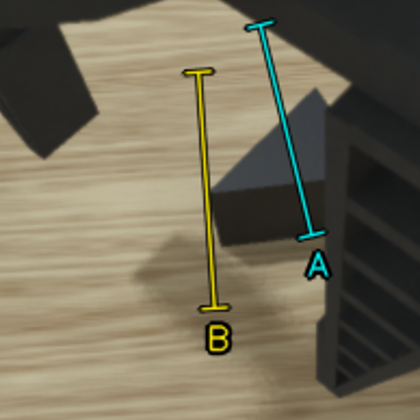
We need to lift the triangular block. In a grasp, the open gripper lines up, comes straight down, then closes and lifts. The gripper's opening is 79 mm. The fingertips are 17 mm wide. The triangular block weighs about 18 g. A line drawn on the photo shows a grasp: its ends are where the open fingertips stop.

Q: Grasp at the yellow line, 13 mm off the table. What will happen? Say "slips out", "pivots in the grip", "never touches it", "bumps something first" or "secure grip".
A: secure grip
